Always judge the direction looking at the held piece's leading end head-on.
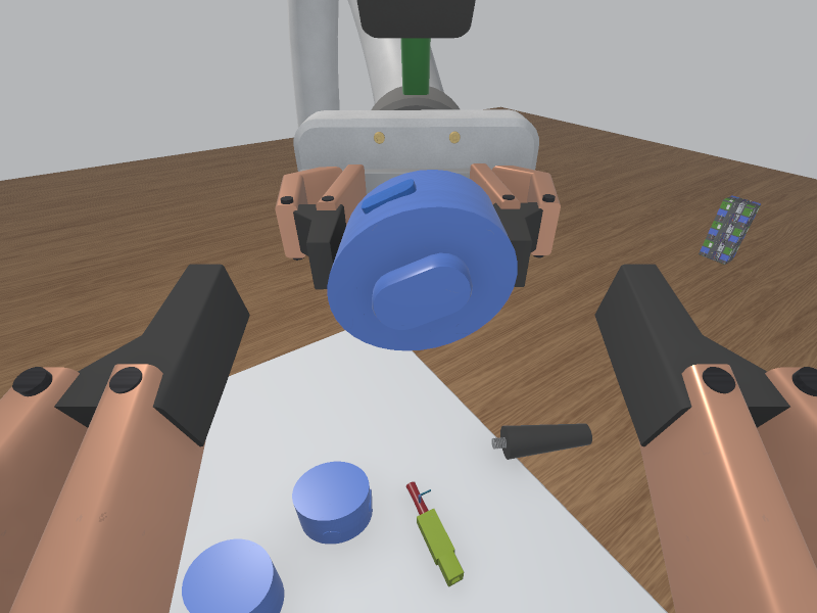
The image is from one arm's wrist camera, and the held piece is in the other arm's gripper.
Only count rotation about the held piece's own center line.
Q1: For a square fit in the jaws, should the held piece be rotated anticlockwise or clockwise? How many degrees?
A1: clockwise, 23.8 degrees

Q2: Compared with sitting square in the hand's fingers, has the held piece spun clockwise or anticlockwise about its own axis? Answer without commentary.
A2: anticlockwise
